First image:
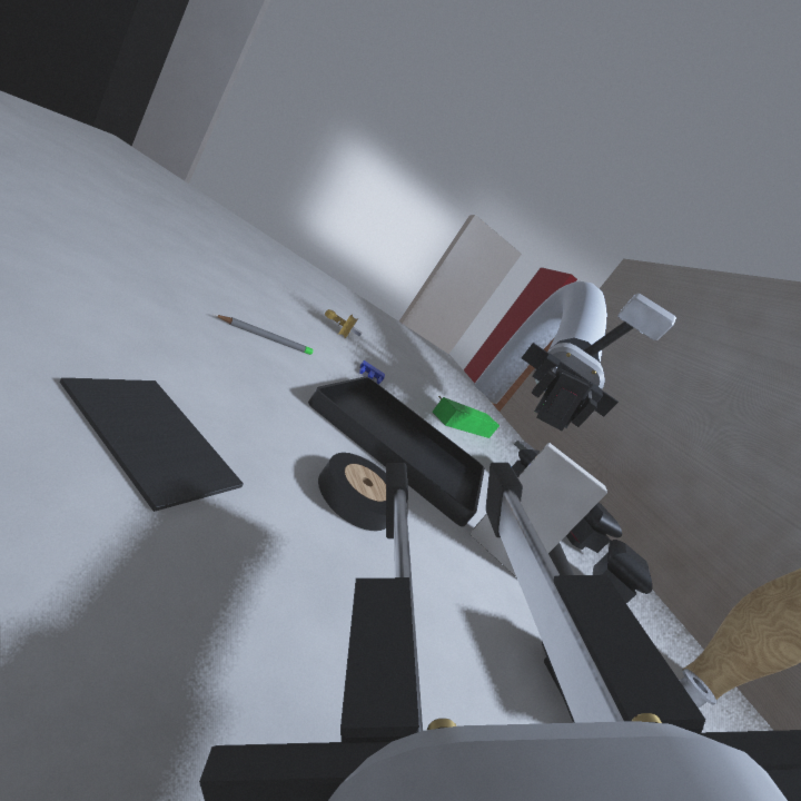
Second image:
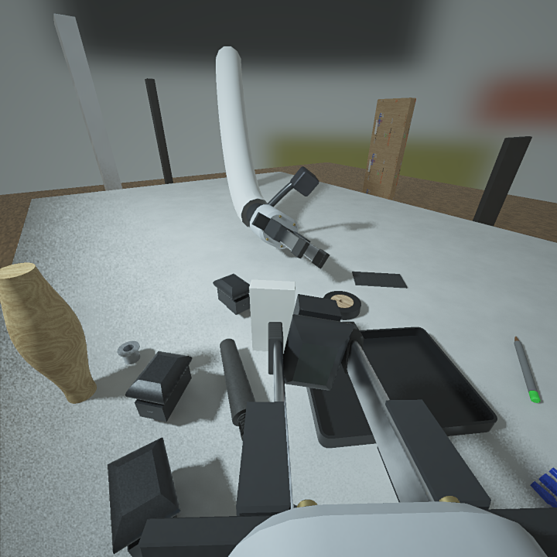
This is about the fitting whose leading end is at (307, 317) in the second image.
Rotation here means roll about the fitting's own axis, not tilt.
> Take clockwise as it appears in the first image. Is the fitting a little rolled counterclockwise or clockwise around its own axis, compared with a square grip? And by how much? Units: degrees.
10° counterclockwise
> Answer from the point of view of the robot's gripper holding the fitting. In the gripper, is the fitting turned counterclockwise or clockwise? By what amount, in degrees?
10° clockwise
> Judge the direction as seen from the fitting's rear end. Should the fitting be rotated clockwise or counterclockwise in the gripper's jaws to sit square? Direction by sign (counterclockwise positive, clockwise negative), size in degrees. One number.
10
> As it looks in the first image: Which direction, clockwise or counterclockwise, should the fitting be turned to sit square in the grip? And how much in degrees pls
10° clockwise
